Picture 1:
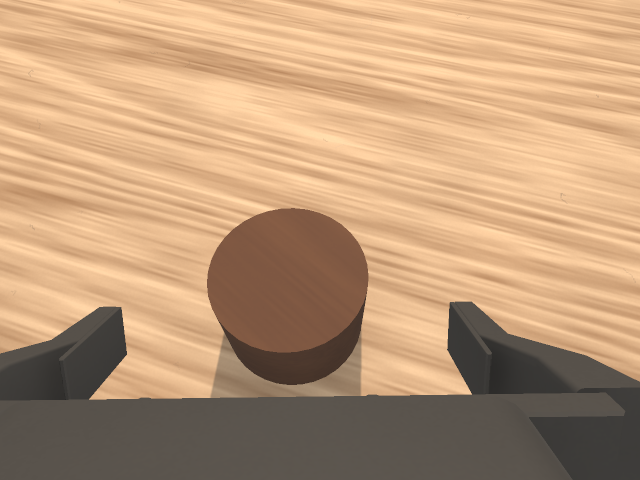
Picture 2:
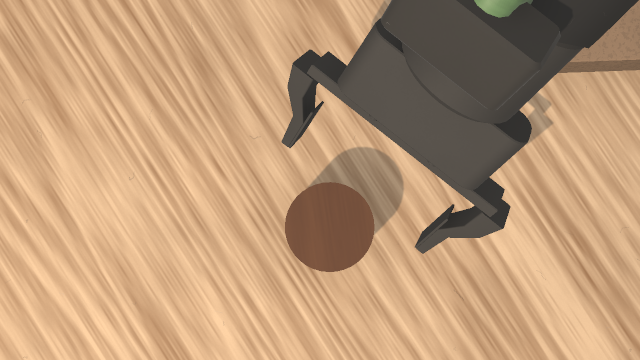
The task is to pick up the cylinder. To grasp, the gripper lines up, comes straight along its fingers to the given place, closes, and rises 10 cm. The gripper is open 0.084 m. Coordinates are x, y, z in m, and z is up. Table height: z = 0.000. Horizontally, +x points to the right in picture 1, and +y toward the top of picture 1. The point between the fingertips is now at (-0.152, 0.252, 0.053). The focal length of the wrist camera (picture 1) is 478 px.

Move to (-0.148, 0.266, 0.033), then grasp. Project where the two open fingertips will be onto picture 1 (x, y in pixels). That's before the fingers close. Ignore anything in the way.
(170, 311) and (441, 307)

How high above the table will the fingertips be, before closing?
0.033 m

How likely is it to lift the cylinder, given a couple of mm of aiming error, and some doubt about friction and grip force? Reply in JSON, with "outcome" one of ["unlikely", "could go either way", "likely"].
{"outcome": "could go either way"}

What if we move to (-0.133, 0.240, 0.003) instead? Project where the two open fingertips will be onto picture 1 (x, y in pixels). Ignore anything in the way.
(225, 419) and (476, 416)

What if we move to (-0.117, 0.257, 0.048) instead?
(262, 319) and (569, 314)

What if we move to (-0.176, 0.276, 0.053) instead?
(58, 250) and (351, 246)
